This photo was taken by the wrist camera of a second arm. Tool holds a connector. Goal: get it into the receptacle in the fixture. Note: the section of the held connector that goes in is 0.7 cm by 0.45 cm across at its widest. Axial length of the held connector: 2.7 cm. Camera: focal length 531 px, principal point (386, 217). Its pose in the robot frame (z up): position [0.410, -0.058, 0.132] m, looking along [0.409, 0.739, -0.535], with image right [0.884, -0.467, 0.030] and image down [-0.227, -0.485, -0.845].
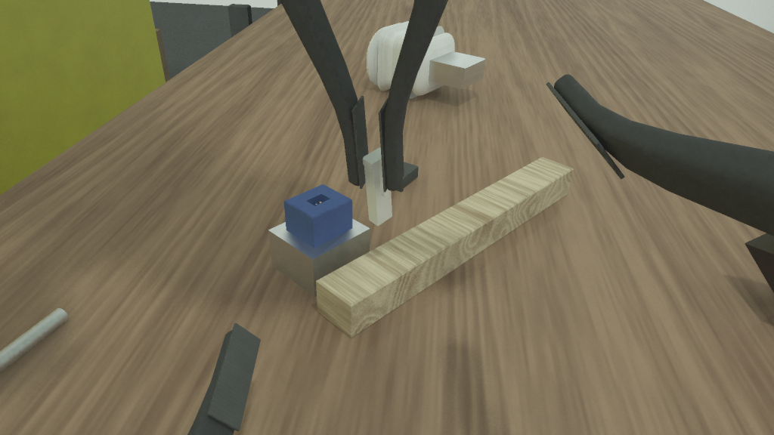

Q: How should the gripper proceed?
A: Swing the connector's tail end 5 degrees right and 8 degrees away from the camera, pivoting on its lower end. Turn it 2 degrees counterclockwise, as seen from its tail end. Shift the connector 22.6 mm left and 15.0 mm away from the camera. Then slide it straight in.
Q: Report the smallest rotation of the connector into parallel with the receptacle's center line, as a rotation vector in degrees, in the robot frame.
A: [-5, 8, 0]
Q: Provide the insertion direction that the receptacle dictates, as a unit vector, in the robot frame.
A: [0.00, 0.00, -1.00]
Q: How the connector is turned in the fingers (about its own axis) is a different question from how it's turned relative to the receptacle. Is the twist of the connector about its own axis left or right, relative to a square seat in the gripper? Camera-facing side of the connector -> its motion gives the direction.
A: Left
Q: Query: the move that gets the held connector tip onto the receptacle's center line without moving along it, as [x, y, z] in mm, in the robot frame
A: [-14.5, 22.9, 0.0]
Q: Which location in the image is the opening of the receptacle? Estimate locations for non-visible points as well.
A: (318, 199)
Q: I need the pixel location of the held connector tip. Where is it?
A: (380, 219)
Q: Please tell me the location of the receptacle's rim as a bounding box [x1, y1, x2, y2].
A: [306, 193, 330, 205]
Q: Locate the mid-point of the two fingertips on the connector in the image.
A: (376, 182)
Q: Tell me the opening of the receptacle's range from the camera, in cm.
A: 20.0 cm
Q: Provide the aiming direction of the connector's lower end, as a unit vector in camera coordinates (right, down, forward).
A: [0.05, 0.76, 0.65]
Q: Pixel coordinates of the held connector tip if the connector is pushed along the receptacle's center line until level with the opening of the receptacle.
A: (380, 220)
